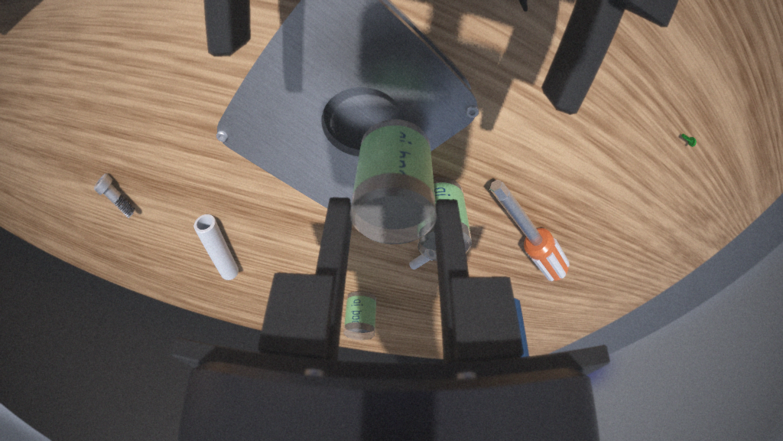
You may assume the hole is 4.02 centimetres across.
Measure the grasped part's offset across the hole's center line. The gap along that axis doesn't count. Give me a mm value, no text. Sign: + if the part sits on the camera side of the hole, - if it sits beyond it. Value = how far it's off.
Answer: -4.2
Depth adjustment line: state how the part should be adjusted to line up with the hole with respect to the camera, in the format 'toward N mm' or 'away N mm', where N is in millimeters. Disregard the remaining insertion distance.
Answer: toward 4.2 mm
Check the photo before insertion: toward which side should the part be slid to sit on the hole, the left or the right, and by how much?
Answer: The left, 16.3 mm
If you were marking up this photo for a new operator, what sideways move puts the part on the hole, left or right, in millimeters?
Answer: Left, 16.3 mm
